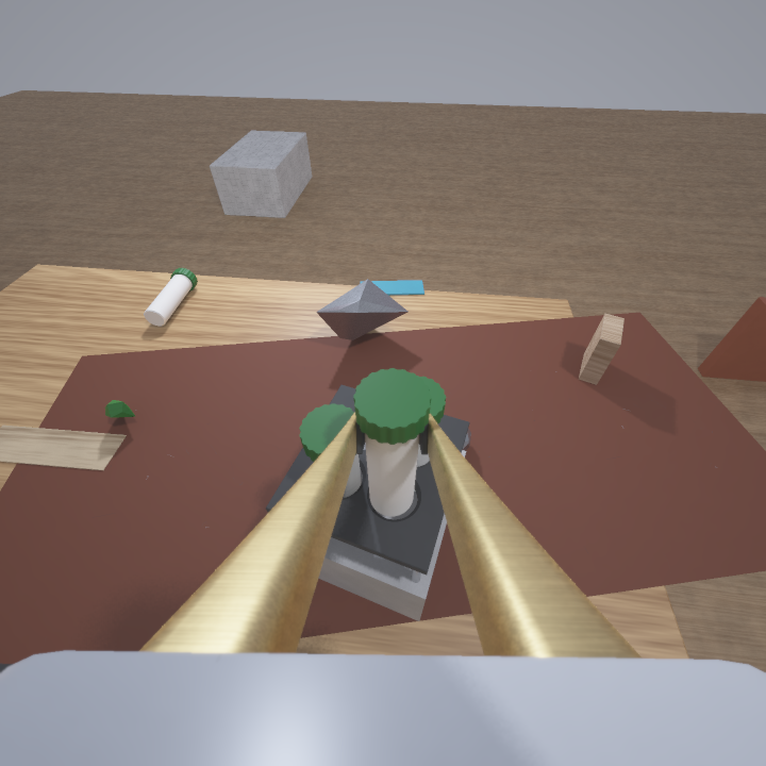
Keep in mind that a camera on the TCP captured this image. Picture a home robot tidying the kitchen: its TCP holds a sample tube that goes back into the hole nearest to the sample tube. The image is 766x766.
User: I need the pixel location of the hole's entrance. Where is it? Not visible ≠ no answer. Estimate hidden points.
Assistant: x=394, y=494

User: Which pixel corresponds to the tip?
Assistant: x=391, y=495

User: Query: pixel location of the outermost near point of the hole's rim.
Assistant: x=394, y=518

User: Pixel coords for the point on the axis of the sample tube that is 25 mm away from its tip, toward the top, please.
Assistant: x=391, y=472

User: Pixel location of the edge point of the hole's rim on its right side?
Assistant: x=417, y=495

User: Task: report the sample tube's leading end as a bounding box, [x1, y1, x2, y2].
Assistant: [372, 477, 411, 515]

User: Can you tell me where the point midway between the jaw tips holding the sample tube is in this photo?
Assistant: x=392, y=426

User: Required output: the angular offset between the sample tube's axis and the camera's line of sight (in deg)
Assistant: 25

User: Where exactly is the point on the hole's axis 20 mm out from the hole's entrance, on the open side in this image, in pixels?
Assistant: x=394, y=476

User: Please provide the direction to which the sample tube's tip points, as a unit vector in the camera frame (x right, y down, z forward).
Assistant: [0.00, 0.68, 0.73]

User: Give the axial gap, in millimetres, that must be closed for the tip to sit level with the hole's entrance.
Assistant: 2.0 mm

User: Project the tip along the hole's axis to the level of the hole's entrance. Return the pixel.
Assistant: x=391, y=497

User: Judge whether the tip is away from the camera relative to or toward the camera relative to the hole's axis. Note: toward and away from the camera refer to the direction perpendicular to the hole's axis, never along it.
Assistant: Toward

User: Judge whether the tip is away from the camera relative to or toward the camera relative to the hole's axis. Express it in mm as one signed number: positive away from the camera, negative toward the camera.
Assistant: -1.5

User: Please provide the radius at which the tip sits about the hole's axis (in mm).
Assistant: 2.1
